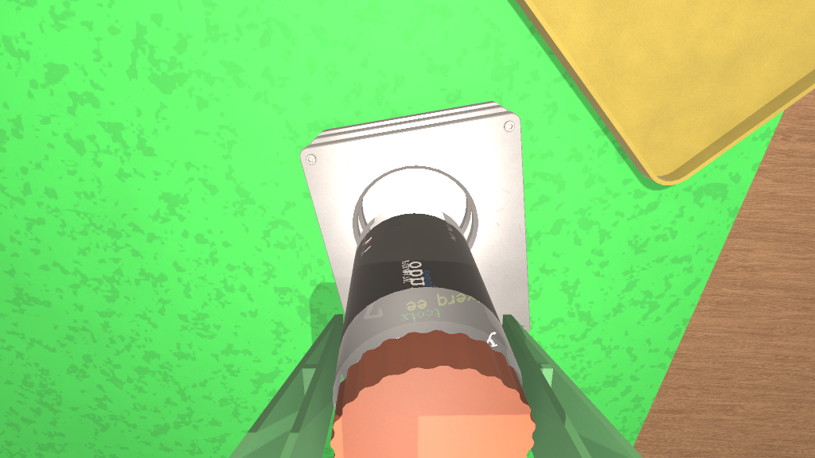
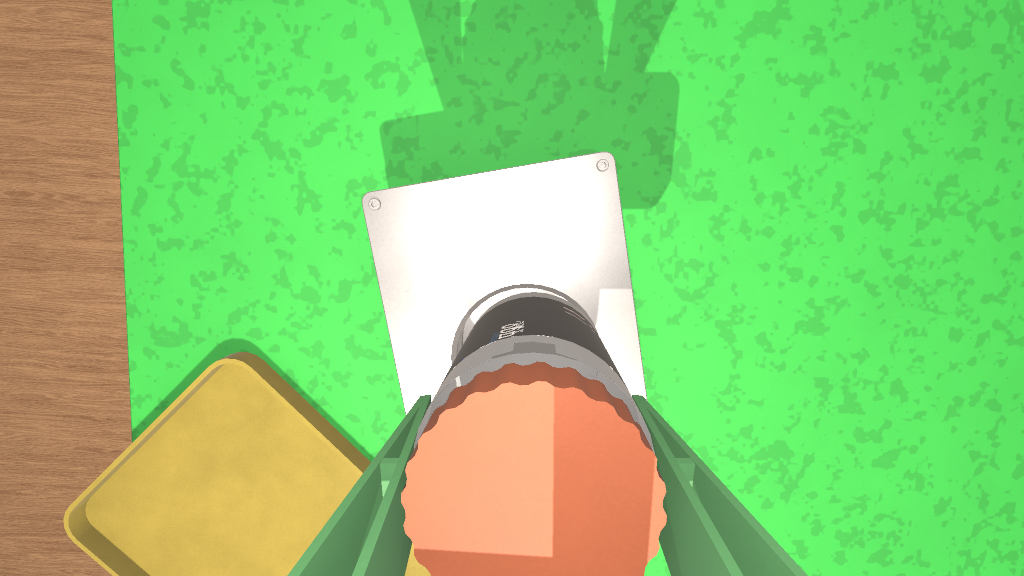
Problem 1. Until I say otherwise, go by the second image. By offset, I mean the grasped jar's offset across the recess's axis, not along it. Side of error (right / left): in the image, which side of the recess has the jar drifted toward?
Right
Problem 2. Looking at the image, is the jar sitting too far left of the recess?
No
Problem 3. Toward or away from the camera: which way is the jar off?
Toward the camera
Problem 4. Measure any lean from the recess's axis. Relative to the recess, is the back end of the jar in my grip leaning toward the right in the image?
No
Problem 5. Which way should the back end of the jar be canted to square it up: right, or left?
It should be canted right.
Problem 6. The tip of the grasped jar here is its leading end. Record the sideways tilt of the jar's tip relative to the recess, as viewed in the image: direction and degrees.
Right, 3°
